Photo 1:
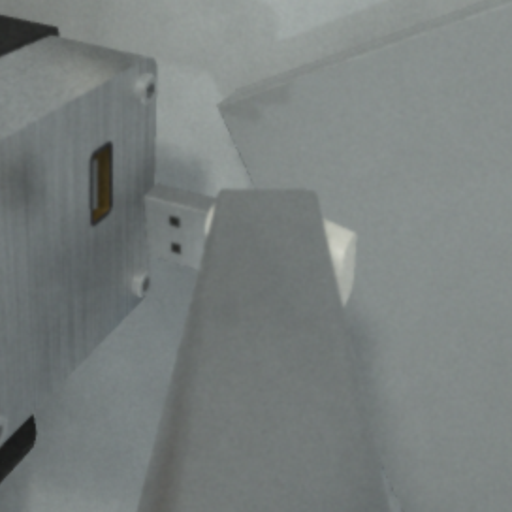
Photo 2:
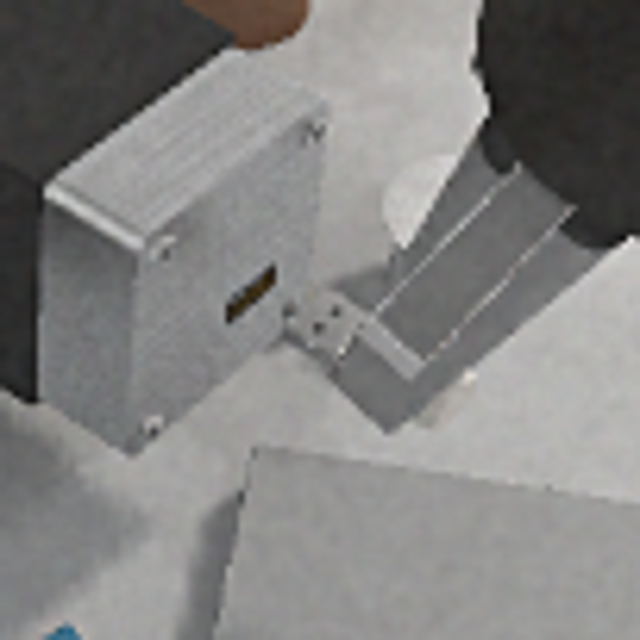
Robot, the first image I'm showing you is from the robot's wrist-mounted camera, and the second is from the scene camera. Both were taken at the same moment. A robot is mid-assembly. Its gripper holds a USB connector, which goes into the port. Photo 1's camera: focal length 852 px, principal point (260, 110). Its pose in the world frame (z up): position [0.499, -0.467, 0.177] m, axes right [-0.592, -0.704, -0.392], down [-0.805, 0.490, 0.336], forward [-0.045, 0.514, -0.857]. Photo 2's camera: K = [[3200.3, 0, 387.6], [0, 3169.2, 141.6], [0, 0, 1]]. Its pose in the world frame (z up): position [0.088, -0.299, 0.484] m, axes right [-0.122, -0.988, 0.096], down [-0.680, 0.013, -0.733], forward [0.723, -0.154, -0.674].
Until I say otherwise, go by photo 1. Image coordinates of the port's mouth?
(101, 184)

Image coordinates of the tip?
(151, 219)

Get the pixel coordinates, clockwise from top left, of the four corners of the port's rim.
(92, 157), (109, 145), (109, 209), (93, 222)

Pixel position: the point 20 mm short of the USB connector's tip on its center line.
(262, 248)

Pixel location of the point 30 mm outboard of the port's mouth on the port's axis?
(258, 228)

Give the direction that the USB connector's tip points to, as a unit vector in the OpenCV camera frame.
[-0.92, -0.19, 0.34]

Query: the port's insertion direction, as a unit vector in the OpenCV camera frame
[-0.92, -0.21, 0.34]

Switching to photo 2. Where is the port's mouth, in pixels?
(250, 294)

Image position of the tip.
(303, 313)

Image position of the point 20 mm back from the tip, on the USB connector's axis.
(392, 366)

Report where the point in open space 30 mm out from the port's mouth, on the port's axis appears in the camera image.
(379, 374)

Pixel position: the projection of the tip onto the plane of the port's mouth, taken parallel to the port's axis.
(248, 279)

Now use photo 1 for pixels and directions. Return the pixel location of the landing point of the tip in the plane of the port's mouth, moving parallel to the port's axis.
(86, 200)

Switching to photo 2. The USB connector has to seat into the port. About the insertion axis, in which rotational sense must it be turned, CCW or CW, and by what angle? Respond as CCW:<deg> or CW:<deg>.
CW:6.0

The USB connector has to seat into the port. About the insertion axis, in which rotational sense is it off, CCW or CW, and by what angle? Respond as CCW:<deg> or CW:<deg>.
CCW:6.0

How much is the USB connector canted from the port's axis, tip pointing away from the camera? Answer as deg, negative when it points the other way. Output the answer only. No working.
-1.0

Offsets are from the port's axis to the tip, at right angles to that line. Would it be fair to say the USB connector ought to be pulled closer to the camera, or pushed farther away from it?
pushed

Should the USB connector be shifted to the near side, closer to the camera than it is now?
No
